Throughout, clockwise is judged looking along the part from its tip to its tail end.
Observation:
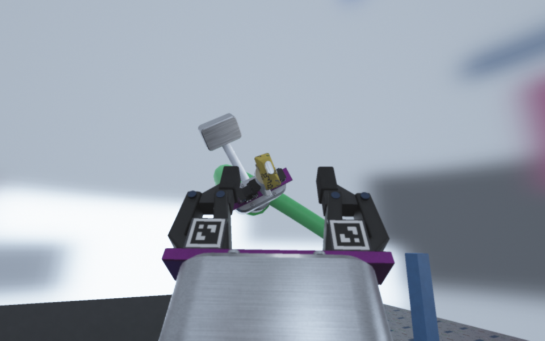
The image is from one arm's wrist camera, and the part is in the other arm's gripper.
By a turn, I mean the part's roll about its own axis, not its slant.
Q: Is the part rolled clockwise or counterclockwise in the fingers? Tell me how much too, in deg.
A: clockwise, 7 deg
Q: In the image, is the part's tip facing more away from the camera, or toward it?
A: toward
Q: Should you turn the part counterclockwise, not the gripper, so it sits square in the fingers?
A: yes
